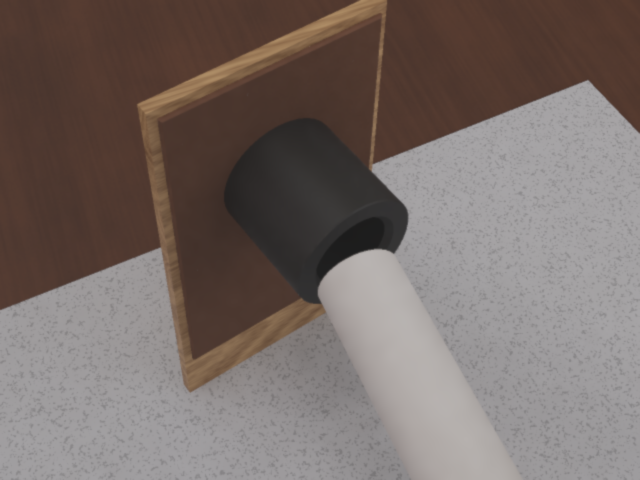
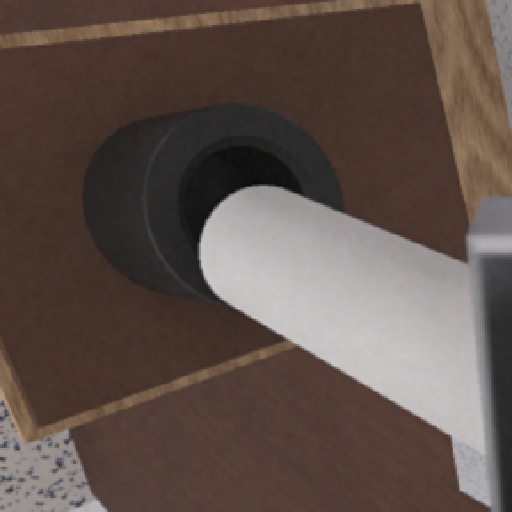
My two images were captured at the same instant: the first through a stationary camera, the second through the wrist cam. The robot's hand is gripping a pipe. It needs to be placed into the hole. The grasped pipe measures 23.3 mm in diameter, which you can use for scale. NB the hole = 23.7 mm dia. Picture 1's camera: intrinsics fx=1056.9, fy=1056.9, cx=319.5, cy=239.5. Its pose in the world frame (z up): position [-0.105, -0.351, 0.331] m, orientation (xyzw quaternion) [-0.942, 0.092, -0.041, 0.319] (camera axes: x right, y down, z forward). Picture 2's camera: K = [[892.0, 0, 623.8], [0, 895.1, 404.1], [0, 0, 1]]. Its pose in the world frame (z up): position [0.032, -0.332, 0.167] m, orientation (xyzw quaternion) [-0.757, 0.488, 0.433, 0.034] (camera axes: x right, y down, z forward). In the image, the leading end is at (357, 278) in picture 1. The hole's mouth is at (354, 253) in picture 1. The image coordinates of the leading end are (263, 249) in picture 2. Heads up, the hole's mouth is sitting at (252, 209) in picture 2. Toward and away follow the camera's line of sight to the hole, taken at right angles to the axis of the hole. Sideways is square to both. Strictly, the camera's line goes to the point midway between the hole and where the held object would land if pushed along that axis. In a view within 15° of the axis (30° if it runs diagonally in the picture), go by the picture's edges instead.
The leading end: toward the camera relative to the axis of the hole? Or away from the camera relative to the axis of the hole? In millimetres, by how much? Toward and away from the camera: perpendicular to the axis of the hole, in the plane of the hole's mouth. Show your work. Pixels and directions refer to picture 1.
Picture 1: leading end at (357, 278), hole at (354, 253)
Picture 2: leading end at (263, 249), hole at (252, 209)
Let g be the gap along the axis, d the offset away from picture 1's camera, and s the offset to the right in picture 1
s ≈ -3.9 mm
In picture 1 it looks 5.3 mm out along the axis: 0.89 g + 0.46 d = 5.3
In picture 2 it looks 7.1 mm across the axis (down is positive): -0.65 d - 0.76 s = 7.1
Solving: g = 9.2 mm, d = -6.4 mm
Answer: toward, 6.4 mm
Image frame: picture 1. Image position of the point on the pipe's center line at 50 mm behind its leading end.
(442, 435)
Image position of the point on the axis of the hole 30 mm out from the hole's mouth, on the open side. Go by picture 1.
(423, 328)
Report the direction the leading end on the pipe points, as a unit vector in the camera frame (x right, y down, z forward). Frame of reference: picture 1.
[-0.39, -0.75, 0.54]
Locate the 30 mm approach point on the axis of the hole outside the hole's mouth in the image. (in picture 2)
(328, 211)
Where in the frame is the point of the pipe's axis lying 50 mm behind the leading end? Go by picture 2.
(429, 332)
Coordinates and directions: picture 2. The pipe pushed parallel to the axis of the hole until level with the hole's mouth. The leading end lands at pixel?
(242, 247)
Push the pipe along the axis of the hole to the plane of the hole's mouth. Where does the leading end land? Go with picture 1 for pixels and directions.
(337, 255)
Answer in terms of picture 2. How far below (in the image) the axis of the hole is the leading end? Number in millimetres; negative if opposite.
7.2
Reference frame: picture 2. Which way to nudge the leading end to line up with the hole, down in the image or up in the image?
up
